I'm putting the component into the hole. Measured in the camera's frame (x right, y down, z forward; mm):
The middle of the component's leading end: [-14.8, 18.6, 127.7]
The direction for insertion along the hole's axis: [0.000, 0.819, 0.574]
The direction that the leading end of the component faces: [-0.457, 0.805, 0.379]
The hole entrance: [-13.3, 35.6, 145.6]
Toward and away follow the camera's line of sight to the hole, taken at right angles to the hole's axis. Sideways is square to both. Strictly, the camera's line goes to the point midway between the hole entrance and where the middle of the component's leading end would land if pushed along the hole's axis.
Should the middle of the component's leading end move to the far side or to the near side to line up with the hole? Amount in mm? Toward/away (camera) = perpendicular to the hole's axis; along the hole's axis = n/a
5 mm to the far side

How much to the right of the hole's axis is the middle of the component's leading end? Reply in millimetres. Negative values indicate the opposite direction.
-2

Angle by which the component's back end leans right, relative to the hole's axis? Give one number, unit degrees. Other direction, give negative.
28.3

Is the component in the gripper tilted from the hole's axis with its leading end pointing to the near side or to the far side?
Near side
